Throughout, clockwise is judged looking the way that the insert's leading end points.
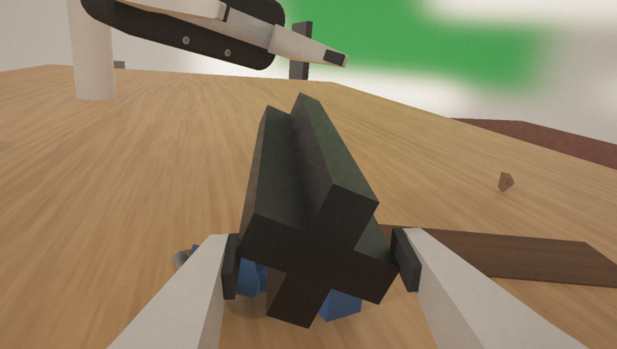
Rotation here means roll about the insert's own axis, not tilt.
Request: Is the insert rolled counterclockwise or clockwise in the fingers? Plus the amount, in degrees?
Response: 25° clockwise
